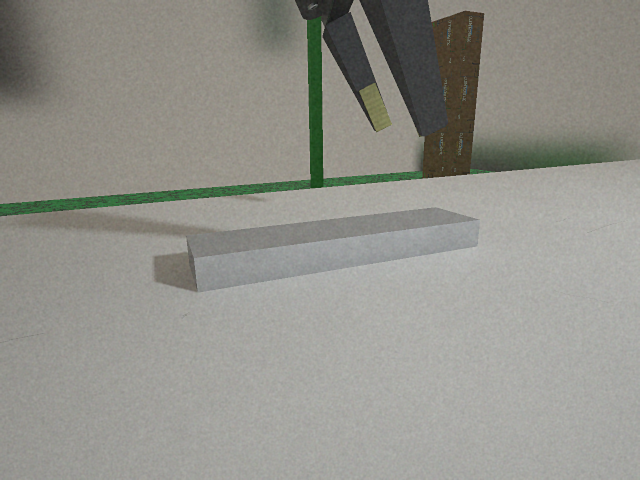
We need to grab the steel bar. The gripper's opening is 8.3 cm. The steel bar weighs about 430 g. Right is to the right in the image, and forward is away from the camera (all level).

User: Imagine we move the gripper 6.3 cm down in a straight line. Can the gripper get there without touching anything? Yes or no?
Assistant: No
